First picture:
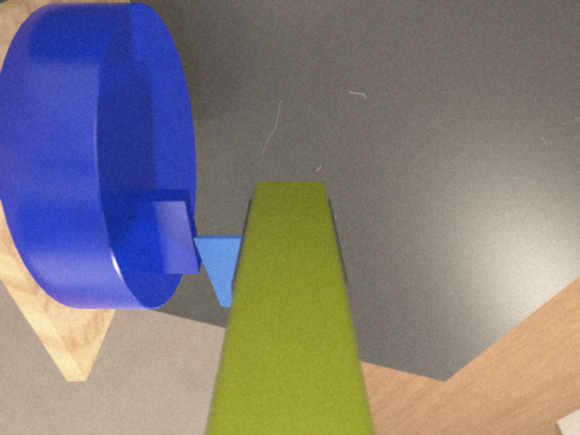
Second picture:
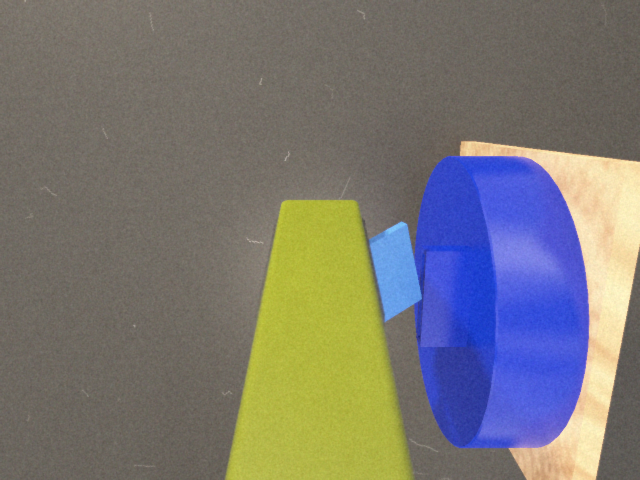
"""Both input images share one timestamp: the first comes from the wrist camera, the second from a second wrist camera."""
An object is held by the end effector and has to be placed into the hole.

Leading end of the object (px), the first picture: (209, 271)
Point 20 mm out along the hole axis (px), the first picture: (262, 233)
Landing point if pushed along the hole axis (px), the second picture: (427, 261)
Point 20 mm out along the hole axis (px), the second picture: (348, 296)
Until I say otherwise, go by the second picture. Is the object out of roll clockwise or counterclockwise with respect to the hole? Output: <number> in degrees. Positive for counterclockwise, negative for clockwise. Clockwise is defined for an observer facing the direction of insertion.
-12.1
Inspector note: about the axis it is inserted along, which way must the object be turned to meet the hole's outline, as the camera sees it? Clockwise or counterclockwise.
counterclockwise
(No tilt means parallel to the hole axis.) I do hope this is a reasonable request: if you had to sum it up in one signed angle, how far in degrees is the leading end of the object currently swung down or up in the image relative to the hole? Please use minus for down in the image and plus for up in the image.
+28.0°
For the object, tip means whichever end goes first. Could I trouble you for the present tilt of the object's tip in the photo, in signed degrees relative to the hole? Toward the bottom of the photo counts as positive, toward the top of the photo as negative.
-28.0°
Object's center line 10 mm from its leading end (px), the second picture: (381, 279)
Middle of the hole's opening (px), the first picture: (194, 233)
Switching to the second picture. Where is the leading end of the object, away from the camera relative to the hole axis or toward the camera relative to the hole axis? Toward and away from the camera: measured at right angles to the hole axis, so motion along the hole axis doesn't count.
Toward
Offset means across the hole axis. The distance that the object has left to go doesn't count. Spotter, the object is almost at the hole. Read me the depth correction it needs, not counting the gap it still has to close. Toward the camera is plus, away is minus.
-7.9 mm
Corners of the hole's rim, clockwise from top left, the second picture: (422, 252), (424, 255), (419, 340), (417, 335)
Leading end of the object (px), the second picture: (412, 261)
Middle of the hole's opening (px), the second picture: (421, 296)
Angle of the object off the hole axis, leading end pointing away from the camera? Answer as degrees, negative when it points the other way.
16.6
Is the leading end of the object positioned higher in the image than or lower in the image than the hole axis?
Higher
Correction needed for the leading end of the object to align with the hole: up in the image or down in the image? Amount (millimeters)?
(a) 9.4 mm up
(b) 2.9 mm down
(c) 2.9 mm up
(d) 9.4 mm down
d
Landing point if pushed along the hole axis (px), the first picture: (197, 271)
